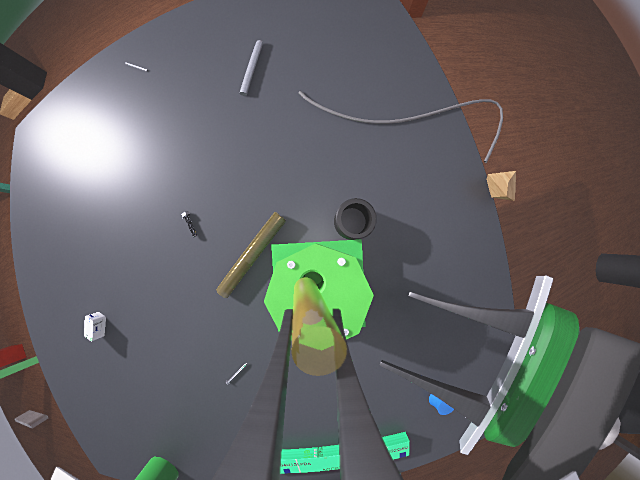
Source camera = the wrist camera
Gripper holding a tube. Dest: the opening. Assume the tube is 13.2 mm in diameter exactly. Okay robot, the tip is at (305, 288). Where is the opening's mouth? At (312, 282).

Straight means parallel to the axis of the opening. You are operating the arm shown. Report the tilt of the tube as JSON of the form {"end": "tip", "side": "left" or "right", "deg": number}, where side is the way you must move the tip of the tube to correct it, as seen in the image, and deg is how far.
{"end": "tip", "side": "right", "deg": 5}

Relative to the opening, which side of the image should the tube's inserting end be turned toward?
Right

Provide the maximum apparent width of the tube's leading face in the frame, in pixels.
21 px

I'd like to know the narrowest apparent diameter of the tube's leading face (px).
20 px

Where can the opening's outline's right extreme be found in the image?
(323, 283)

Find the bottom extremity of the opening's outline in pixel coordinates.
(312, 294)

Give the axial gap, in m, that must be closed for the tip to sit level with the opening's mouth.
Can't tell exactly when looking along the axis: about 0.0080 to 0.0260 m. A side view would settle it.

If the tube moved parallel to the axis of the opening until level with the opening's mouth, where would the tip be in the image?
(307, 283)
